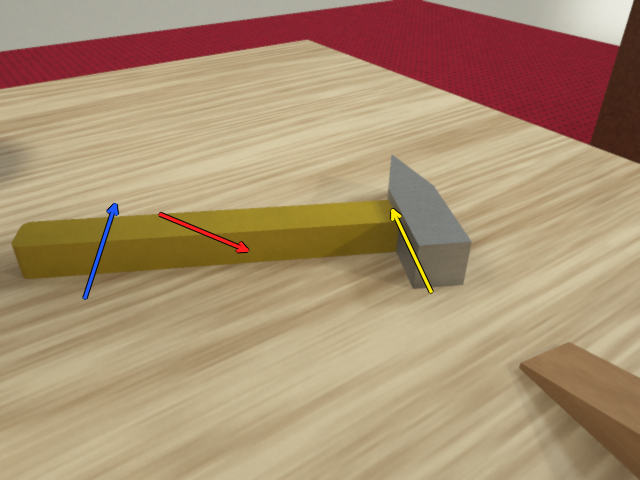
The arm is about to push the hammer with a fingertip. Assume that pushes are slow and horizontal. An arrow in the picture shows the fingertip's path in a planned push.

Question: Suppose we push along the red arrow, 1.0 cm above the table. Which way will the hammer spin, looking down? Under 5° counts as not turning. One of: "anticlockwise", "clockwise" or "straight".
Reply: anticlockwise

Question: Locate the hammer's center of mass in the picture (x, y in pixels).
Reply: (395, 223)
